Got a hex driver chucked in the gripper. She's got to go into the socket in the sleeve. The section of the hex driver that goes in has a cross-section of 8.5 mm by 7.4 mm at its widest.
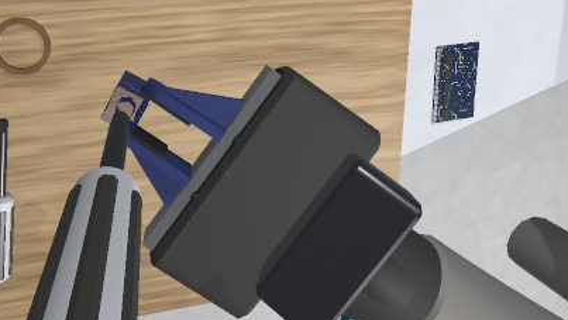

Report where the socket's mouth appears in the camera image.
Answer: x=124, y=110

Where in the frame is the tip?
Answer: x=120, y=119

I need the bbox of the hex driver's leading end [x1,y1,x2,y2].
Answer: [112, 111, 128, 126]

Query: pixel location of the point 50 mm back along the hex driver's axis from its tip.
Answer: x=111, y=171

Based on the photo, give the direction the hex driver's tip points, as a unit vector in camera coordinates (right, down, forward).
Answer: [-0.10, -0.26, 0.96]

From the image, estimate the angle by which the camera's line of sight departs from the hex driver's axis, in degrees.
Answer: 21 degrees

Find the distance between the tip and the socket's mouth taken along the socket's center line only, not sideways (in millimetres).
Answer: 6.8 mm

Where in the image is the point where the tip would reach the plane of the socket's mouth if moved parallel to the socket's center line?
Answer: x=122, y=115

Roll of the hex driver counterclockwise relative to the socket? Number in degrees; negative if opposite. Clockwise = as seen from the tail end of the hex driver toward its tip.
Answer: +13

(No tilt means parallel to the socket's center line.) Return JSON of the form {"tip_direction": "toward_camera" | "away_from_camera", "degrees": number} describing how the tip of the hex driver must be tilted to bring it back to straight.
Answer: {"tip_direction": "away_from_camera", "degrees": 4}

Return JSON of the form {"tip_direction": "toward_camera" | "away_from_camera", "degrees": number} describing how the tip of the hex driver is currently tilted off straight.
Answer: {"tip_direction": "toward_camera", "degrees": 4}

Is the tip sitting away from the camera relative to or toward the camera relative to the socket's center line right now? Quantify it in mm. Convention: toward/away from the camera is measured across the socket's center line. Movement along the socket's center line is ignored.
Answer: Away, 2.3 mm
